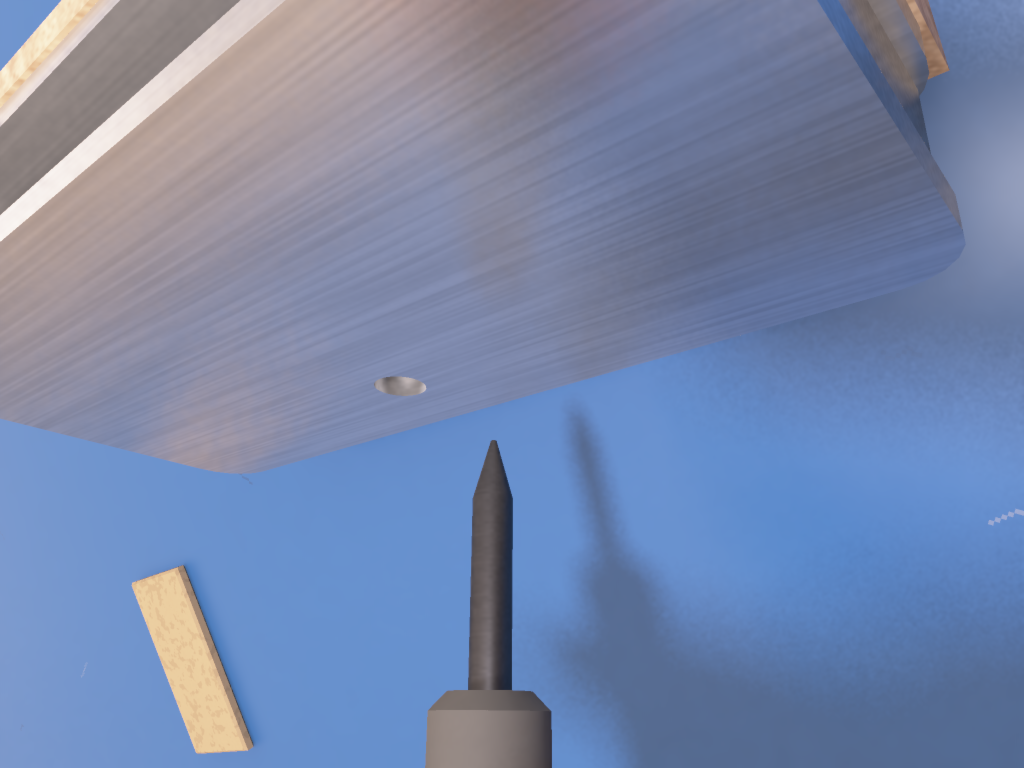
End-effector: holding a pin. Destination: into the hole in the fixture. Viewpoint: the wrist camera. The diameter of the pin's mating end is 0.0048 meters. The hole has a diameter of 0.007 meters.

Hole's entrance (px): [400, 386]
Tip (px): [493, 440]
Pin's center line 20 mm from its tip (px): [491, 609]
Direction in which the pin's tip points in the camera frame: [0.01, -0.93, 0.37]
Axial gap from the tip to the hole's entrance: 10 mm
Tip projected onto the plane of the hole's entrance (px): [495, 365]
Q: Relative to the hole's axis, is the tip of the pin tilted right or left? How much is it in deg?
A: 1 degree left
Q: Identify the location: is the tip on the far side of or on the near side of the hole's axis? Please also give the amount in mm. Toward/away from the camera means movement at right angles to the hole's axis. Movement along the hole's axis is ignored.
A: 9 mm to the near side
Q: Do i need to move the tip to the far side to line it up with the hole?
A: Yes
